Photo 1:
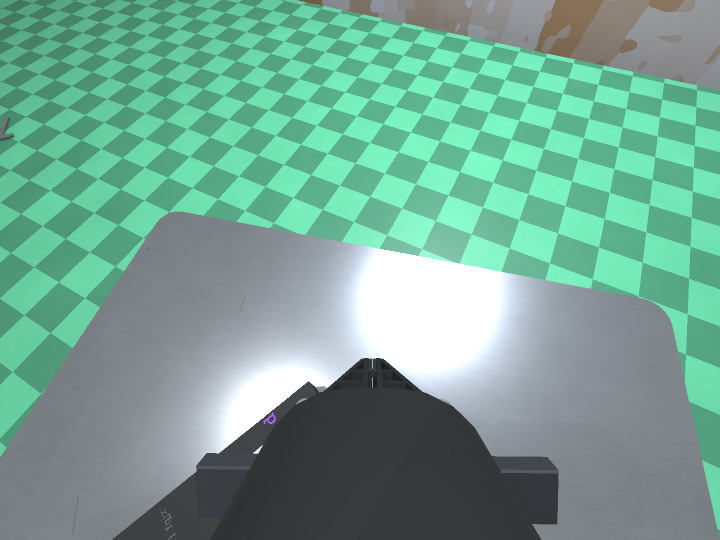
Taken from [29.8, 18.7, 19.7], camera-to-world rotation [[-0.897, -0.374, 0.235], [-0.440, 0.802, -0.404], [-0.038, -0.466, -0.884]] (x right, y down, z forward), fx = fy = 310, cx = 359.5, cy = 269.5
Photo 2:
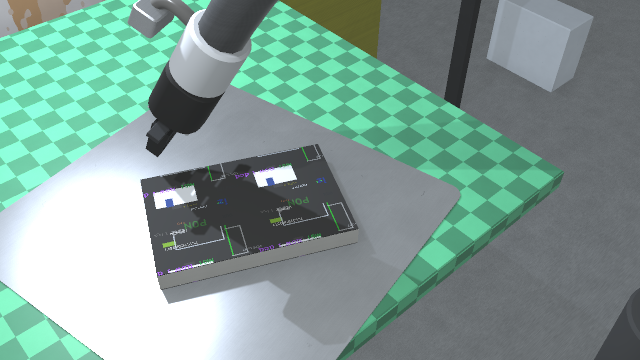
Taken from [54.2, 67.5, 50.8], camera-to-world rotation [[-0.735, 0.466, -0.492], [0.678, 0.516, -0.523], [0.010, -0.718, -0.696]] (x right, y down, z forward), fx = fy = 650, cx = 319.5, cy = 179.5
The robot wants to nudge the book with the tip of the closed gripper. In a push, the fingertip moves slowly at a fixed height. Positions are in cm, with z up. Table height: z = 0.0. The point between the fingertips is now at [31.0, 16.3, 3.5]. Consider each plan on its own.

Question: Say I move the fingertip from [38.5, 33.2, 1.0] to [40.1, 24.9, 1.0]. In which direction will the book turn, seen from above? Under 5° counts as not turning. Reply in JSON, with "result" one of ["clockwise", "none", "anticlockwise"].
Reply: {"result": "clockwise"}

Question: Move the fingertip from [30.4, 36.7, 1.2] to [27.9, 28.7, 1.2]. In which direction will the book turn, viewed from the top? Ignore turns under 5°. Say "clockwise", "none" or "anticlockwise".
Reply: none

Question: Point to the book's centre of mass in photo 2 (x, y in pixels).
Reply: [246, 210]

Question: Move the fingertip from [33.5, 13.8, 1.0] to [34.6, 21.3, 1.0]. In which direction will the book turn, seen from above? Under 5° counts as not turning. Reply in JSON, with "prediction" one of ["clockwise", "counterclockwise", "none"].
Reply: {"prediction": "counterclockwise"}

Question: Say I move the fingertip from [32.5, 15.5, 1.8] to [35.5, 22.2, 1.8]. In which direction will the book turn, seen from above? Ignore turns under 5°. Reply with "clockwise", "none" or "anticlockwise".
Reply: anticlockwise

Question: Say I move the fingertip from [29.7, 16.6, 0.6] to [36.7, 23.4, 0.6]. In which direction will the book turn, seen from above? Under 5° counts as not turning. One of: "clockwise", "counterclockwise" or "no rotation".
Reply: counterclockwise

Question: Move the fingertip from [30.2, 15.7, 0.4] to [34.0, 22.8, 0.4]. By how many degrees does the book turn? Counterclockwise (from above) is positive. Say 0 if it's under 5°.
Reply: 25

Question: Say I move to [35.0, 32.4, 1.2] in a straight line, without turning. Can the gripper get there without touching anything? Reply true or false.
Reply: false

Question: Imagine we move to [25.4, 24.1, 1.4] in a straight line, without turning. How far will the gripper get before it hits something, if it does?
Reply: About 4.5 cm
